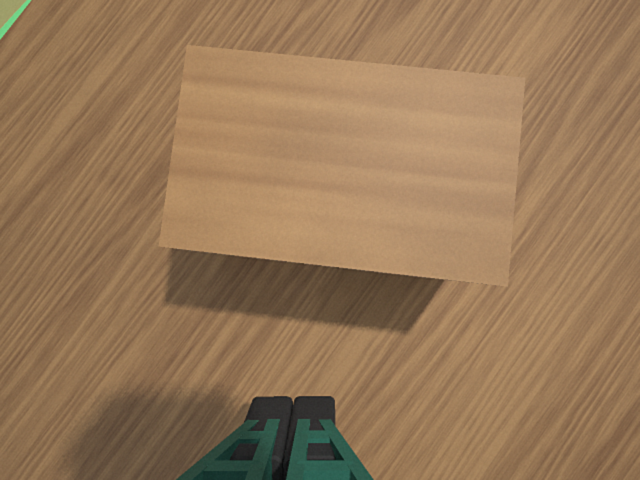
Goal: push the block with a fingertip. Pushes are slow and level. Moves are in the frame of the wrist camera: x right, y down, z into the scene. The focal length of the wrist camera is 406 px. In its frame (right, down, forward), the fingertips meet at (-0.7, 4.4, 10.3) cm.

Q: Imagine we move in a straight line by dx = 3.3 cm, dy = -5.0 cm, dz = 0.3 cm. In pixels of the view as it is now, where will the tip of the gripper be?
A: (421, 216)

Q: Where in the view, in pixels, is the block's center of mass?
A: (339, 184)

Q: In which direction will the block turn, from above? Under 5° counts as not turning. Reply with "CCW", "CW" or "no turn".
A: CCW

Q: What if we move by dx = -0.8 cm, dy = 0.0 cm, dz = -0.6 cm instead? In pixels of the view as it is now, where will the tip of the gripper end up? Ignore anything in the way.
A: (258, 427)

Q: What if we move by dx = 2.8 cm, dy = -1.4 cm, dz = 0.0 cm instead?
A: (404, 361)

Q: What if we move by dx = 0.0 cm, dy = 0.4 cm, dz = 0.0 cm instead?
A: (293, 429)

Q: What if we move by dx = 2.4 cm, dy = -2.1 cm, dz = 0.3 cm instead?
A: (385, 330)

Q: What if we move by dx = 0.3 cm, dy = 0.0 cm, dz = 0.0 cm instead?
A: (305, 415)

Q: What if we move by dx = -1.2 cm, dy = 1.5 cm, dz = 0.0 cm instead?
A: (246, 473)

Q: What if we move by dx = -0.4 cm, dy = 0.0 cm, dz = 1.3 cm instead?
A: (283, 395)
